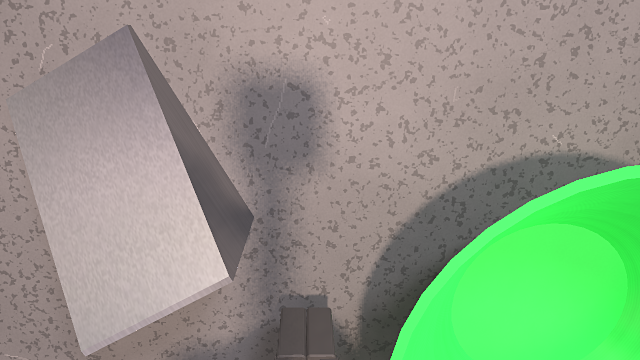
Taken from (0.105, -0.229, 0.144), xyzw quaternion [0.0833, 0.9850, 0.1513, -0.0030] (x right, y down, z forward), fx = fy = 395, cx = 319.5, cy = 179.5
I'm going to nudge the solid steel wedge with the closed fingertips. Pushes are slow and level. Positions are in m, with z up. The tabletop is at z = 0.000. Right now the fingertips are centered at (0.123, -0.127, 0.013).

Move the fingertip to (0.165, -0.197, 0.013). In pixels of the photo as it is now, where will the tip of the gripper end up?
(150, 181)

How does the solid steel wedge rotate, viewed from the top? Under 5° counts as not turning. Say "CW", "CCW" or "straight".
CCW
